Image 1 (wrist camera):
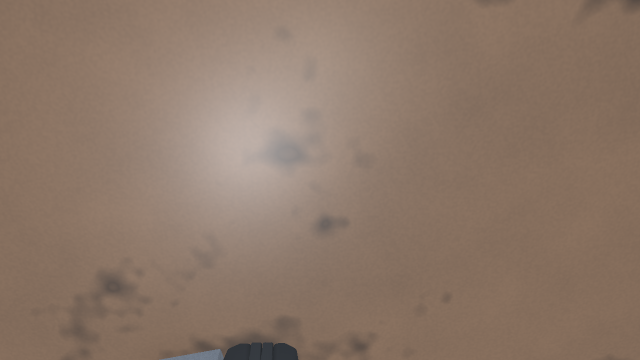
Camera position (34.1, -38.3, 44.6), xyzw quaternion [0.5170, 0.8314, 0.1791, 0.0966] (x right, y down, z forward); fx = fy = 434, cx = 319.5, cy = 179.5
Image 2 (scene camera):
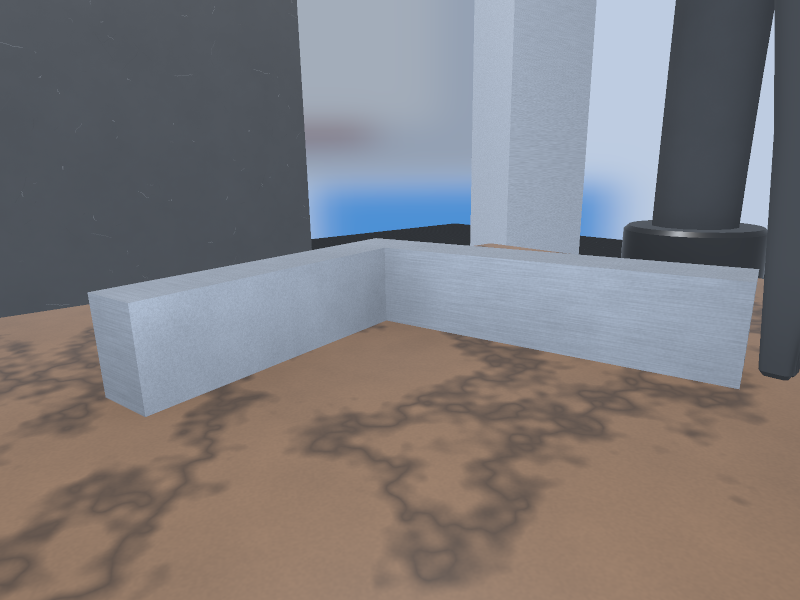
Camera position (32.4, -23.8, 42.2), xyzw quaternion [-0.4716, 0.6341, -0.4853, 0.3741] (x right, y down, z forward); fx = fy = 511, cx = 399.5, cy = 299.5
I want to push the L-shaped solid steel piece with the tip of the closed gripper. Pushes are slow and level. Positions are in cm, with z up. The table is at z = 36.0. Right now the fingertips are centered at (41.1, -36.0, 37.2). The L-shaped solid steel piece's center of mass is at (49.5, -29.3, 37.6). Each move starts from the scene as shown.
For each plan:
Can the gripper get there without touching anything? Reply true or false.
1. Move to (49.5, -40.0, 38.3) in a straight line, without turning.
false
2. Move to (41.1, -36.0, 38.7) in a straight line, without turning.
true
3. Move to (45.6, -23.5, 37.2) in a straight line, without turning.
true
